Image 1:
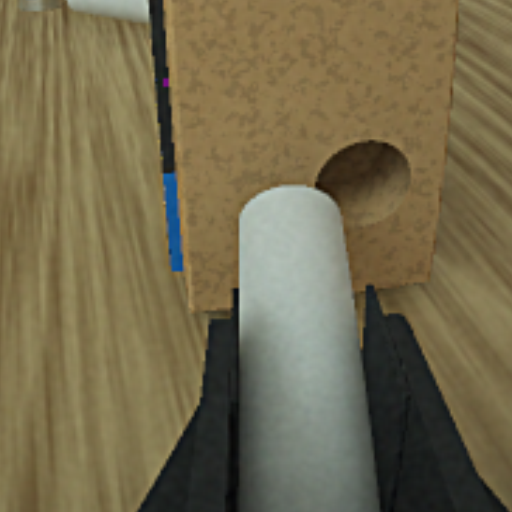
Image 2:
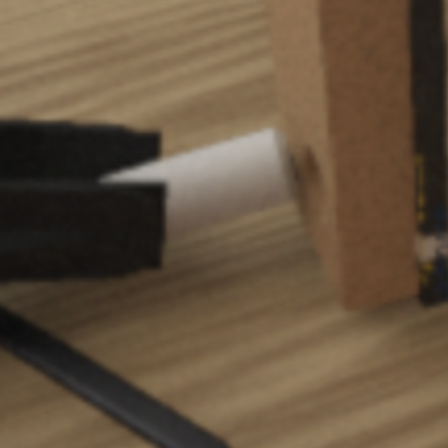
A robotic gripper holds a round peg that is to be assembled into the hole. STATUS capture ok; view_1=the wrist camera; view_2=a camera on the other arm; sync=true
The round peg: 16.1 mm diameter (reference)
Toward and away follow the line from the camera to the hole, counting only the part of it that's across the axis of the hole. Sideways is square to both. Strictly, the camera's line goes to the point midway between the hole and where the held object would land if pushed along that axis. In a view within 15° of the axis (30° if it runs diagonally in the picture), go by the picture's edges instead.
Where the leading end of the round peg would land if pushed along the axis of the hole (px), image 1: (287, 210)
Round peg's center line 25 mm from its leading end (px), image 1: (298, 340)
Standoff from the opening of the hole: 1 mm
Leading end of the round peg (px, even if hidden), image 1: (289, 215)
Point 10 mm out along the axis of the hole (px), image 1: (382, 219)

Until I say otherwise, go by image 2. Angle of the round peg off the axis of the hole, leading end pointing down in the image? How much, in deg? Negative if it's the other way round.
-2

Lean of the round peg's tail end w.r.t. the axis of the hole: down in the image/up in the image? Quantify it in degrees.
2° down
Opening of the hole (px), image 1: (363, 185)

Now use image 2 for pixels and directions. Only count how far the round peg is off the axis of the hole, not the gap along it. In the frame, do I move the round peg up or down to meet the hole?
down

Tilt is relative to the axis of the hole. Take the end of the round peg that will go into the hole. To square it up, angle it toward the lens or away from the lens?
Away from the lens

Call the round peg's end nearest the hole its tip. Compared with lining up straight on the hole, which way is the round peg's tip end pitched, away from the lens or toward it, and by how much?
Toward the lens, 13°
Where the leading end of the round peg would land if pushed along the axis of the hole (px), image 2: (299, 160)
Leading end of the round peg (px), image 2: (292, 162)
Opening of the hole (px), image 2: (315, 184)
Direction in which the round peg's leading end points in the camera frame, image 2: [0.96, -0.28, -0.06]
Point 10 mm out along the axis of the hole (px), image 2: (268, 196)

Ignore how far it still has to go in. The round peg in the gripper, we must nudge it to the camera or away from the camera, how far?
To the camera, 12 mm.

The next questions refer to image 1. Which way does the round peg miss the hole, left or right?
left

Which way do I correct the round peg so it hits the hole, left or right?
right

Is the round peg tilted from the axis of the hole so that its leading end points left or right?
Right

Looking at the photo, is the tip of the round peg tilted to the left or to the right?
To the right.
